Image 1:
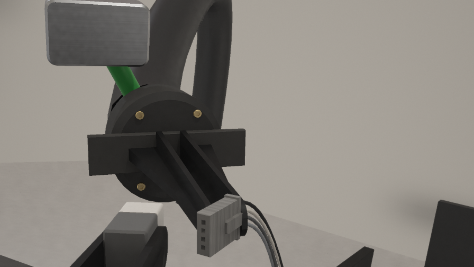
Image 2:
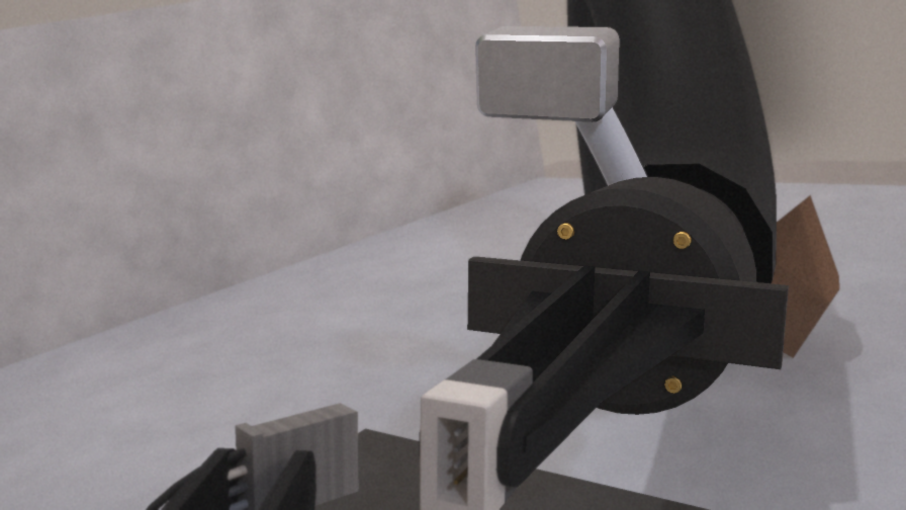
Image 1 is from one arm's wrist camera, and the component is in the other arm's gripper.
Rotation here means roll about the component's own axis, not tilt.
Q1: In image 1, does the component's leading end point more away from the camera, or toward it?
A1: Toward
